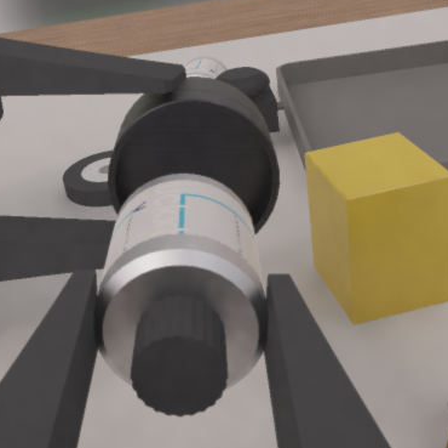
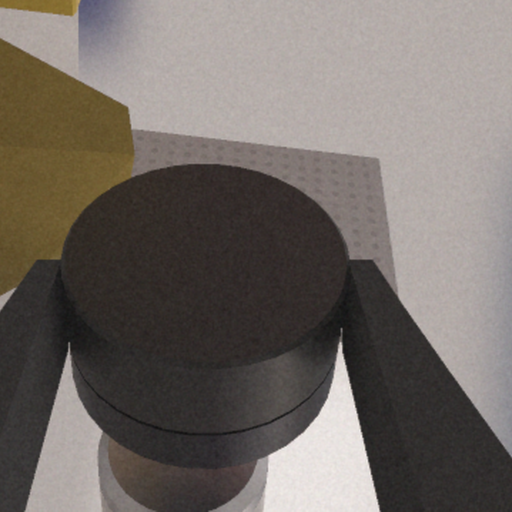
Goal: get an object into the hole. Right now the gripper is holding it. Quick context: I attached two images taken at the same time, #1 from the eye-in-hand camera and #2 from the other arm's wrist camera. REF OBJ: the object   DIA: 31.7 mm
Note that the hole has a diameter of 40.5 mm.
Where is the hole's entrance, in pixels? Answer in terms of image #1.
(193, 183)

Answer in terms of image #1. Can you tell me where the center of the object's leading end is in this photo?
(184, 234)

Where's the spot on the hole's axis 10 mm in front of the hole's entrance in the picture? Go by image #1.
(193, 198)

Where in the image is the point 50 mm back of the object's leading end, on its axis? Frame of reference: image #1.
(179, 372)

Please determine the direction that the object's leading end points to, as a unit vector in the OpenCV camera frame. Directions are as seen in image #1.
[0.02, -0.36, 0.93]

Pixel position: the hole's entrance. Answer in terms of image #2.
(203, 352)

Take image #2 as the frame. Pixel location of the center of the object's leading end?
(183, 444)

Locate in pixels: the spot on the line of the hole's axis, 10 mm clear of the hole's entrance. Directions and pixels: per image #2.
(202, 389)

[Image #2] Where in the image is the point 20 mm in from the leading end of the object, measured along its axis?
(183, 504)

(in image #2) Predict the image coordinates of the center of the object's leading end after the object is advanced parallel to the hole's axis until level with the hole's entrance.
(184, 363)

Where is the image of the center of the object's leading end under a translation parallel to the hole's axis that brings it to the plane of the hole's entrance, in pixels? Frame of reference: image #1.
(185, 195)

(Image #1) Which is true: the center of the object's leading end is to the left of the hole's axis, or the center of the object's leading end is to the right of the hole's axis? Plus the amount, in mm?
Left, 2.1 mm

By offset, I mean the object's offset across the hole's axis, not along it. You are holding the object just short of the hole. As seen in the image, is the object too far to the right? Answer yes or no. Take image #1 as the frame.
No

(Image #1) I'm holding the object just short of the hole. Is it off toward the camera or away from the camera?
It's off away from the camera.

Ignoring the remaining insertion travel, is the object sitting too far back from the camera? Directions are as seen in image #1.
Yes.

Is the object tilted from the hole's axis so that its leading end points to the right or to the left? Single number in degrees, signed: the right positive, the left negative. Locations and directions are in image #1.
0.1

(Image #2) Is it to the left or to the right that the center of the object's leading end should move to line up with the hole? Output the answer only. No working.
Right

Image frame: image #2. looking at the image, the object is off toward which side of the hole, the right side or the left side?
the left side
